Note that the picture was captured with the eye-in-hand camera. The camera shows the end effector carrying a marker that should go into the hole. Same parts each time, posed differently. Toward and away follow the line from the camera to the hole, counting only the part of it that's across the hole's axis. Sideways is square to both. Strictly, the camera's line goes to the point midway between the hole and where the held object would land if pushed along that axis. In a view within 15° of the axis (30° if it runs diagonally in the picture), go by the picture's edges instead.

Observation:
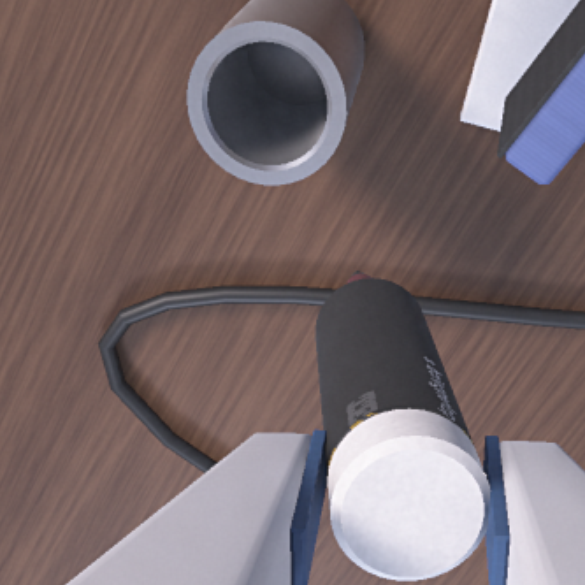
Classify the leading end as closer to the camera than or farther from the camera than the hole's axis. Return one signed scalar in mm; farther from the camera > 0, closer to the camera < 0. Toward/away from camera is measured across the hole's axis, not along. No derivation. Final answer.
21.4
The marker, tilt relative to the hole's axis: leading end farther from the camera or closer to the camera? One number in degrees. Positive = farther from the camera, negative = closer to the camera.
8
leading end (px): [357, 275]

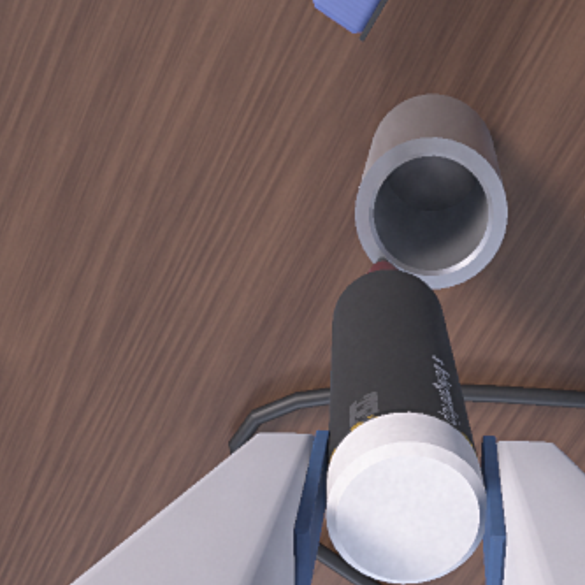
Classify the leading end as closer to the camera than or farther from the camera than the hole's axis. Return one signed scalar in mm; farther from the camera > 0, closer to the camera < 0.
8.7
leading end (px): [382, 261]

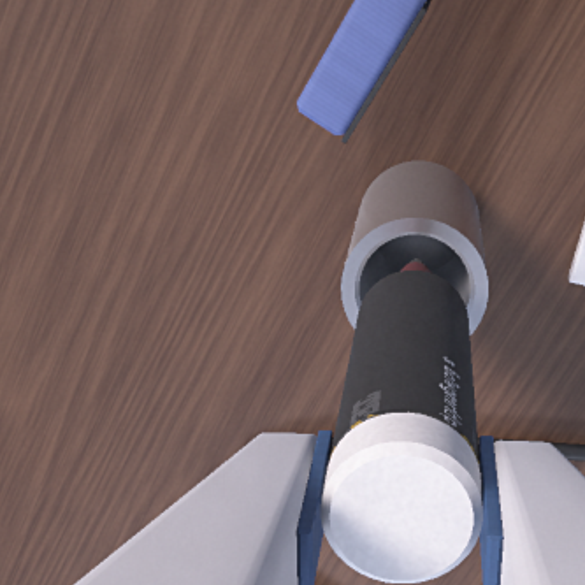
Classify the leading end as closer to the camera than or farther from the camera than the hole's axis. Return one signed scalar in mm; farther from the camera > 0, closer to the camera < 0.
-5.1
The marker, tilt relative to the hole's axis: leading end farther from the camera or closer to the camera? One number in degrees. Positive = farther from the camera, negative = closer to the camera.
0
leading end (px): [416, 262]

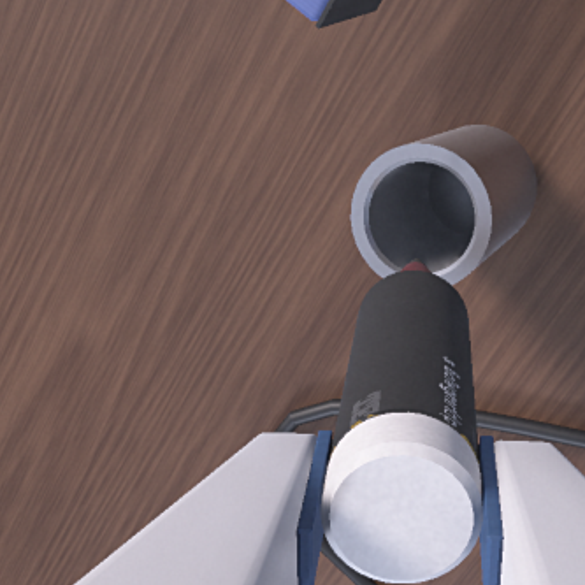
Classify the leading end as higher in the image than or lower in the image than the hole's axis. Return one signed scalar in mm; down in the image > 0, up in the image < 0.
6.3
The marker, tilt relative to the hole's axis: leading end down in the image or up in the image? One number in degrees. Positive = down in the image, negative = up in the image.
-6
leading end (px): [416, 262]

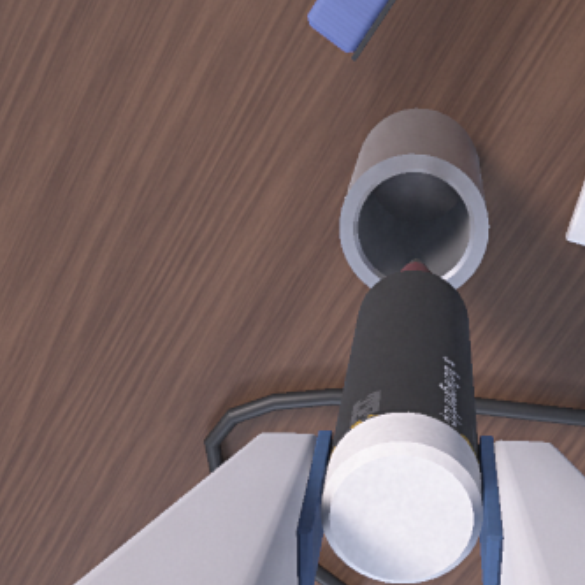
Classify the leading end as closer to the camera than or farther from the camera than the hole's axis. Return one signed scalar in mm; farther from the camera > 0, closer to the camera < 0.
5.0
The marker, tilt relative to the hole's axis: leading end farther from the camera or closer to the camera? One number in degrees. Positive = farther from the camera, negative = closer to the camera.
0
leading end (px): [416, 262]

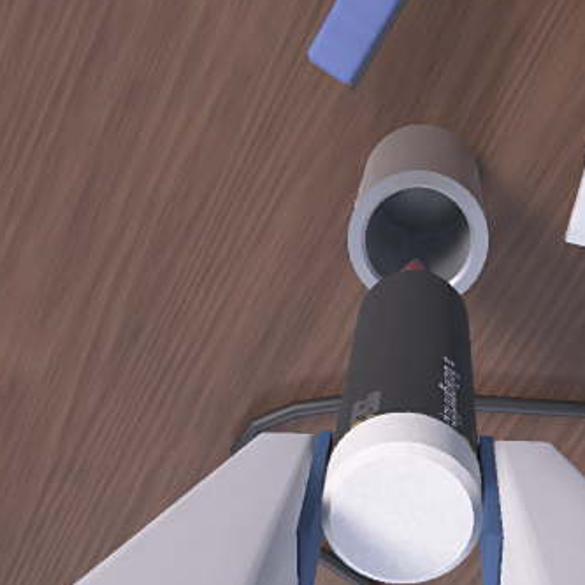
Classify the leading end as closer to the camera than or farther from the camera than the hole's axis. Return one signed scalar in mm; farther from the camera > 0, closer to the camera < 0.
0.0
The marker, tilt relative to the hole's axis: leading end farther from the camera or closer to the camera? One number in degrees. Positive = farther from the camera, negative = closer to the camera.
0
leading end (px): [416, 262]
